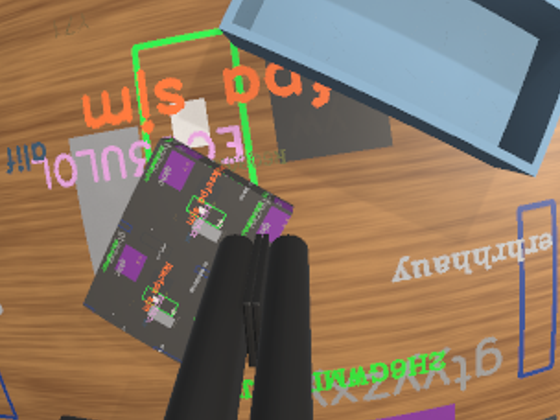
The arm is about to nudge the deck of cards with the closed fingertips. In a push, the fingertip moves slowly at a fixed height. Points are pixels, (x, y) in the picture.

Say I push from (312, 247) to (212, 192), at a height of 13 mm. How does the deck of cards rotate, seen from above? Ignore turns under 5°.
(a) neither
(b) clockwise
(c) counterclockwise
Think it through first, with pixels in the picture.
In the picture, it goes mostly left.
The center of mass is at (183, 258).
The push's line passes above the center of mass.
Pushing left, above the center of mass, turns it counterclockwise.
Answer: c
